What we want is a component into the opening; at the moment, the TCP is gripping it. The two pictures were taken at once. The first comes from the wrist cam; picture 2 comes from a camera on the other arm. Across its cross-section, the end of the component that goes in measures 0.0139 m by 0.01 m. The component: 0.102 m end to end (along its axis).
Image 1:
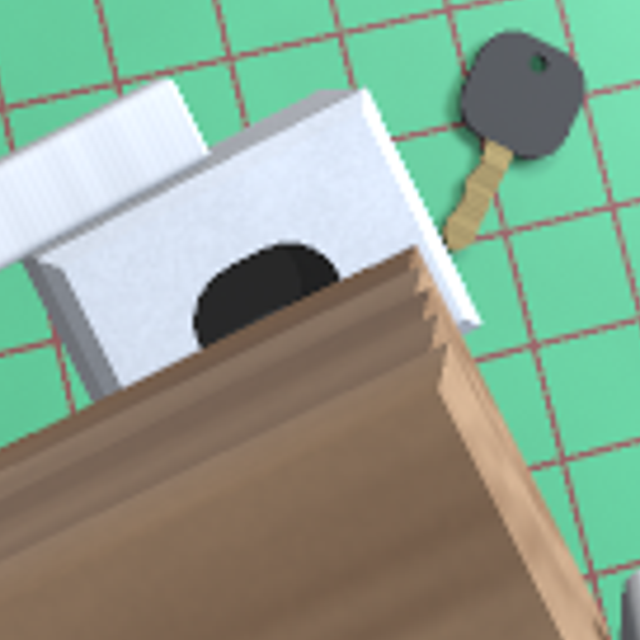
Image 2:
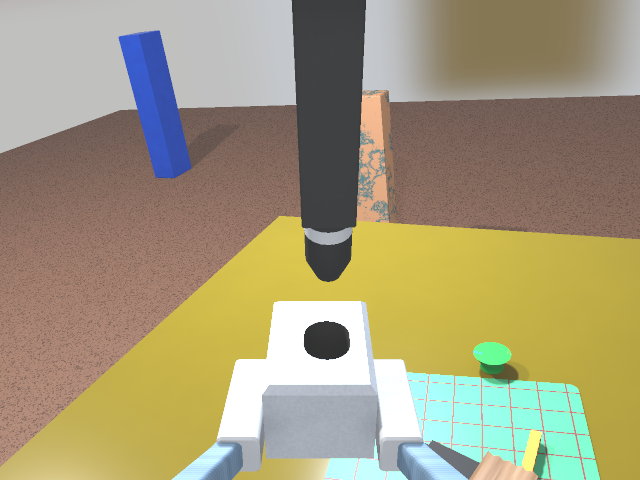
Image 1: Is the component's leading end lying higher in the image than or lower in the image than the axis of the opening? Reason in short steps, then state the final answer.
Tip at (276, 360), opening at (270, 311)
Gap along the axis ≈ 23.9 mm
Pushed straight in, it lands at (226, 336)
Its miss has a component of 24.0 px down in the image
Scale that way ≈ 10.29 px/mm
Offset = 24.0 / 10.29 = 2.3 mm
So: lower
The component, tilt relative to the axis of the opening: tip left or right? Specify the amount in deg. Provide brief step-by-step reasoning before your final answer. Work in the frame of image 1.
Tip at (276, 360)
50 mm back along its center line: (271, 499)
If it were straight, that would be at (424, 429)
The difference has a component of 148.2 px left
At about 14.19 px/mm, that's 148.2 / 14.19 = 10.4 mm
Its tail end leans asin(10.4 / 50) = 12° that way, so its tip points right
So: right, 12 degrees
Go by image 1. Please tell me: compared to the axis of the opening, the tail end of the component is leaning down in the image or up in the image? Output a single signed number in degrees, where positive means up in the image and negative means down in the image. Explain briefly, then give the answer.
Tip at (276, 360)
50 mm back along its center line: (271, 499)
If it were straight, that would be at (424, 429)
The difference has a component of 68.2 px down in the image
At about 14.65 px/mm, that's 68.2 / 14.65 = 4.7 mm
Its tail end leans asin(4.7 / 50) = 5° that way, so its tip points up in the image
So: -5
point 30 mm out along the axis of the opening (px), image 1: (340, 338)
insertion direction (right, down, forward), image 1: [-0.18, 0.04, 0.98]
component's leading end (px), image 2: (328, 269)
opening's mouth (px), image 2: (326, 339)
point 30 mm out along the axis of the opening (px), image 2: (327, 235)
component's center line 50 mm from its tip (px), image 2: (327, 53)
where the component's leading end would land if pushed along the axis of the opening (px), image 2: (327, 352)
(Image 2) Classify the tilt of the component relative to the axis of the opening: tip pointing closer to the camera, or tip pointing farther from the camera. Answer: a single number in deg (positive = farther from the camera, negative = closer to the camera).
13
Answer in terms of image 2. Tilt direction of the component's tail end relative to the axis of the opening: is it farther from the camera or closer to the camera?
closer
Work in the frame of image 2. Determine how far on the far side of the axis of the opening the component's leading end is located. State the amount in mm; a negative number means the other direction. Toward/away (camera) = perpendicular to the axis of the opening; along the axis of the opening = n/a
-5.0
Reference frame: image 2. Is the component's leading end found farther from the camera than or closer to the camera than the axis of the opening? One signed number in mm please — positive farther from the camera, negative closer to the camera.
-5.0
